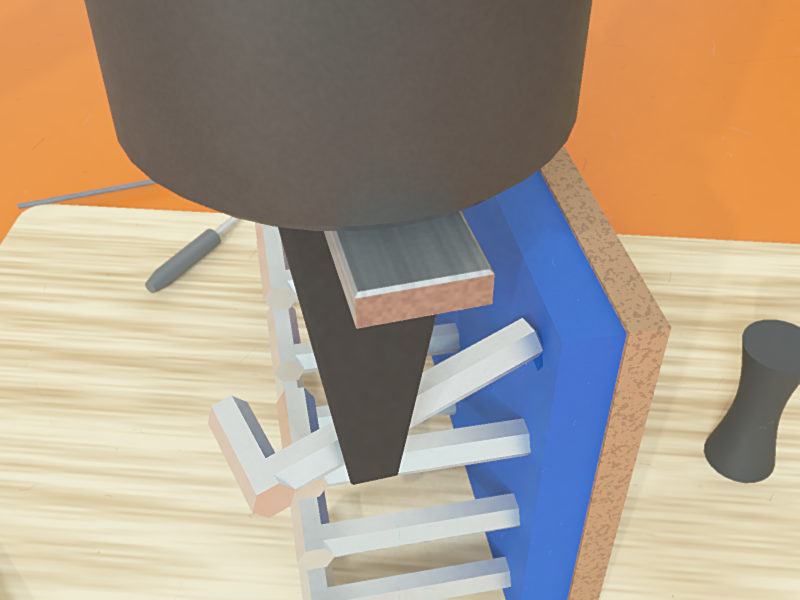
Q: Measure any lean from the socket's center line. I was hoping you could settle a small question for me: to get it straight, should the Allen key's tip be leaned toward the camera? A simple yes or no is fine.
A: Yes
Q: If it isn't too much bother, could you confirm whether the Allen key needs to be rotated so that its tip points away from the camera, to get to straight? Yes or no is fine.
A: No
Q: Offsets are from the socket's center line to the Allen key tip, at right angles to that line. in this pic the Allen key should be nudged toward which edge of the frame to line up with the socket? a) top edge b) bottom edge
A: b
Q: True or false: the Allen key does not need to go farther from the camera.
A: False
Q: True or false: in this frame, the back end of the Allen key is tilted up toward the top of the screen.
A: False
